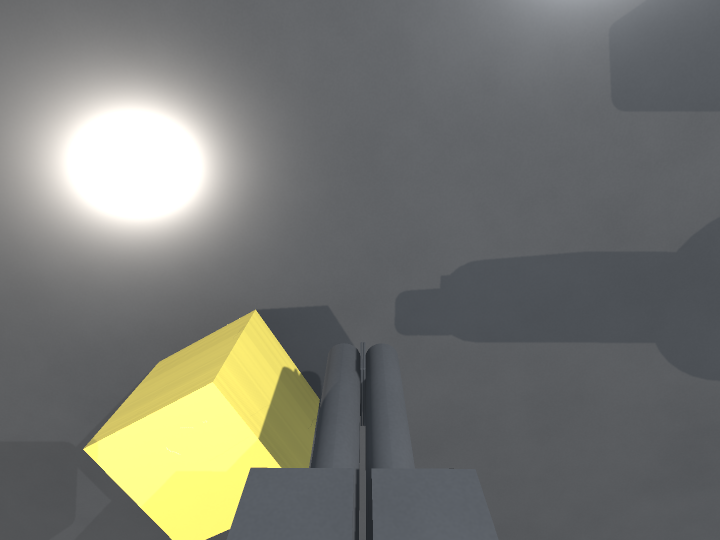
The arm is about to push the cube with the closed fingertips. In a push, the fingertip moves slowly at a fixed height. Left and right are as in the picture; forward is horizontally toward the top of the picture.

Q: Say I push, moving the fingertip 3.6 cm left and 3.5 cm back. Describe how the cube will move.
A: It slides, and turns clockwise by about 25° (seen from above).
